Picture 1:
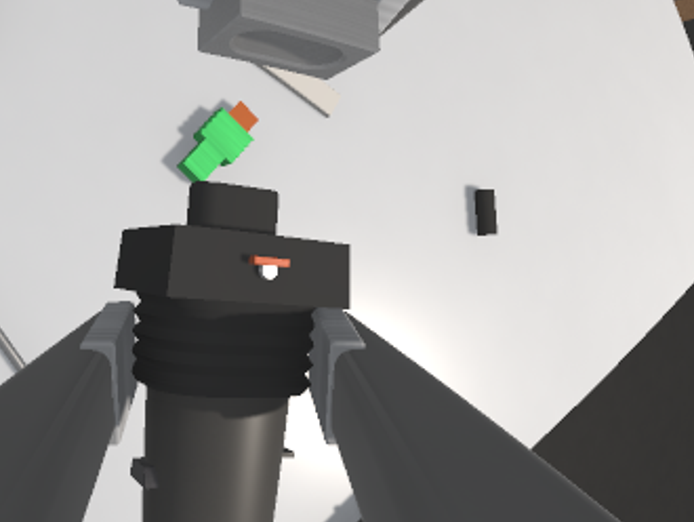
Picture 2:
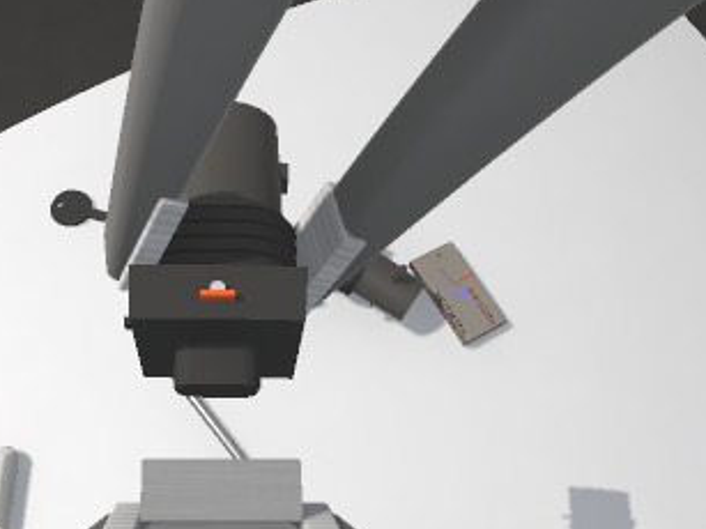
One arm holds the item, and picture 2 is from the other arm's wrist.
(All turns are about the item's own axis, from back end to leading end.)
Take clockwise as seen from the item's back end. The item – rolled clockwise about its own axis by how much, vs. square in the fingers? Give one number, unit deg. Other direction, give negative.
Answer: 24.7
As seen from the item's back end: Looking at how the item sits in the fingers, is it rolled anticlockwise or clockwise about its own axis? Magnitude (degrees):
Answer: clockwise, 24.7°
